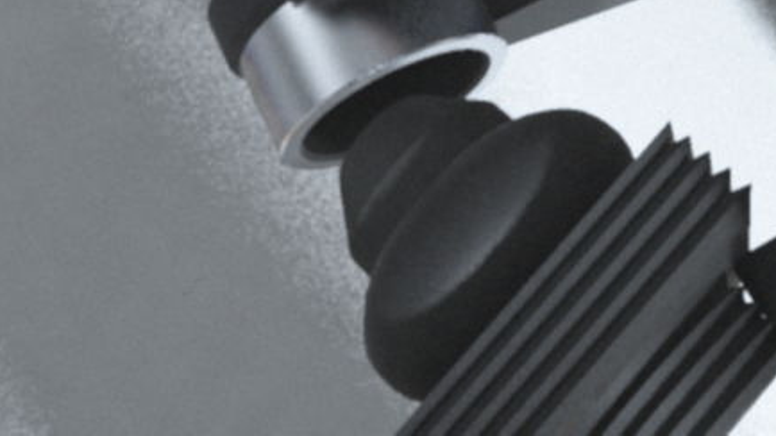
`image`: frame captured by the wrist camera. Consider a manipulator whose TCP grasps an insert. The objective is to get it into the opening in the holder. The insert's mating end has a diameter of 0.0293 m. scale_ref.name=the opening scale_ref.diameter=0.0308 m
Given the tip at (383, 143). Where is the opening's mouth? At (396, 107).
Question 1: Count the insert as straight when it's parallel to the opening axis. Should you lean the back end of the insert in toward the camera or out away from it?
away
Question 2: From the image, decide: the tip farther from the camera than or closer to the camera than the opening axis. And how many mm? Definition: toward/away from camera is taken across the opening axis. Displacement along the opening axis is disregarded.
9 mm closer
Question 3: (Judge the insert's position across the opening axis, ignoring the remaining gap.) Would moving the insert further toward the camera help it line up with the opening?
No
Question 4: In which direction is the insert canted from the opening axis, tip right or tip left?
Left
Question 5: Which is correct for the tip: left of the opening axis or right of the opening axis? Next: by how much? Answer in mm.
4 mm left
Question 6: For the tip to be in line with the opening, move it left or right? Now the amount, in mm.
4 mm right
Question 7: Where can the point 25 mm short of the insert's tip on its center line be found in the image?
(512, 263)
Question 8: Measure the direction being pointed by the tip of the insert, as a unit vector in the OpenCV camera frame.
[-0.68, -0.57, 0.47]
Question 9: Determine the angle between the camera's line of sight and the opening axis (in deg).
72
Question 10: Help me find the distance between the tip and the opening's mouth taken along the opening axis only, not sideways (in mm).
7
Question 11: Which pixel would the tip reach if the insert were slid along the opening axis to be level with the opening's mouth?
(363, 103)
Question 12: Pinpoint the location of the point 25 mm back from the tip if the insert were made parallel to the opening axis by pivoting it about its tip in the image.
(464, 305)
